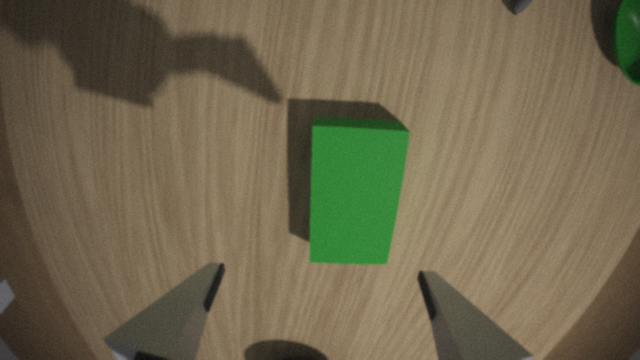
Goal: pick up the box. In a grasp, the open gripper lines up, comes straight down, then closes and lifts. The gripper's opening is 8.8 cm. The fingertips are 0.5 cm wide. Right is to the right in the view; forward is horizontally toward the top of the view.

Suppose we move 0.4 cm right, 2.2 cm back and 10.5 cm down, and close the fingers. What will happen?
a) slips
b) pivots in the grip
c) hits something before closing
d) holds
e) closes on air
c

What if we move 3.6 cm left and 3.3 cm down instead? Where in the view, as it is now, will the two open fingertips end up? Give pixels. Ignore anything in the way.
[183, 223] and [337, 233]

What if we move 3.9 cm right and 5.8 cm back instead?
[312, 343] and [458, 338]

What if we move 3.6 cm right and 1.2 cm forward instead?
[302, 250] and [492, 250]

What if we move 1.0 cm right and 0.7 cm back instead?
[248, 279] and [434, 283]
